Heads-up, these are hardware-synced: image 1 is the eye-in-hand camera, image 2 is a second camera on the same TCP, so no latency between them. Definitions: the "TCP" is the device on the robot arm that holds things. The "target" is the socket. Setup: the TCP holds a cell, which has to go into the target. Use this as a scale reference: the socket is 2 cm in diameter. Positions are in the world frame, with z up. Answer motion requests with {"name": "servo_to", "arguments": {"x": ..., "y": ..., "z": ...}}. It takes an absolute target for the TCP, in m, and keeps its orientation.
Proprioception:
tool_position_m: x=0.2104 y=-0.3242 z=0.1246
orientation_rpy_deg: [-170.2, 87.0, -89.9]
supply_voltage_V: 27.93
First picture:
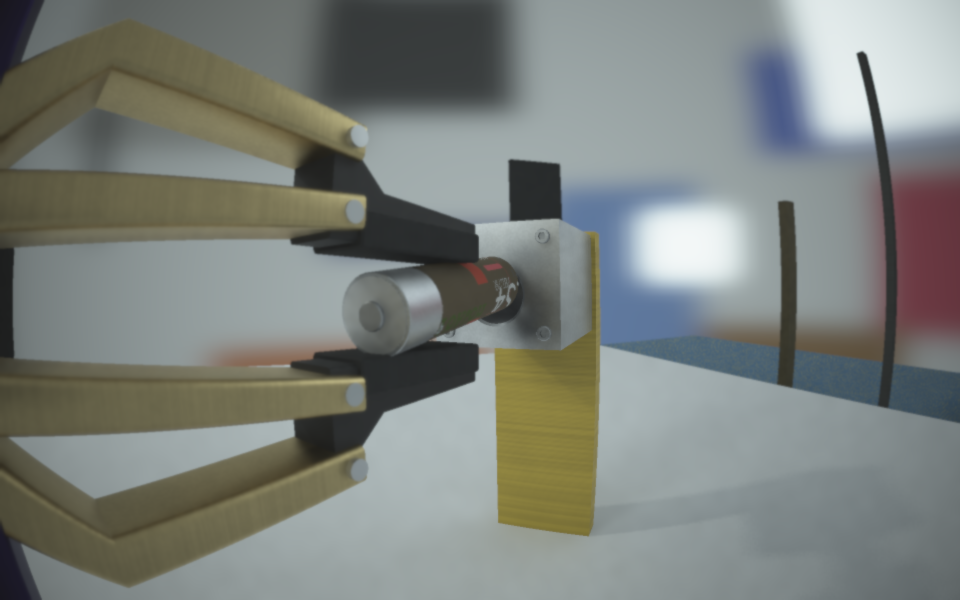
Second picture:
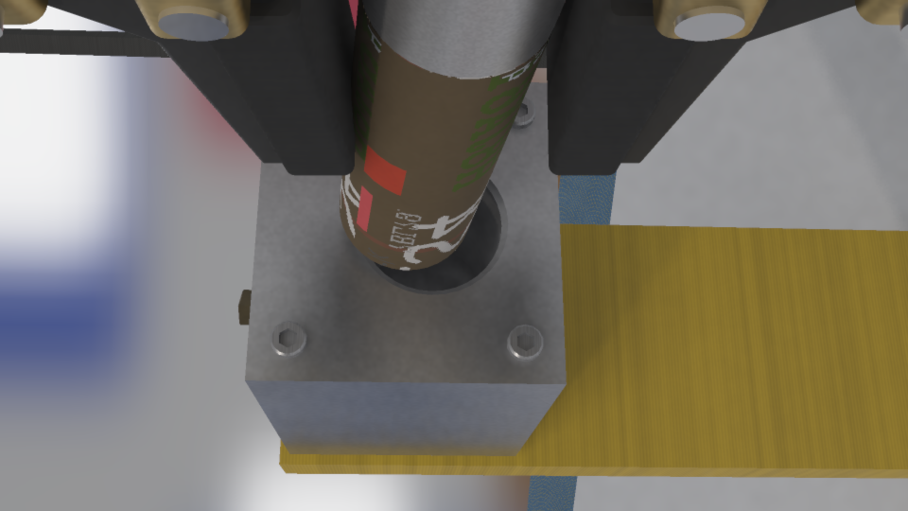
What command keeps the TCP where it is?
{"name": "servo_to", "arguments": {"x": 0.2104, "y": -0.3242, "z": 0.1246}}
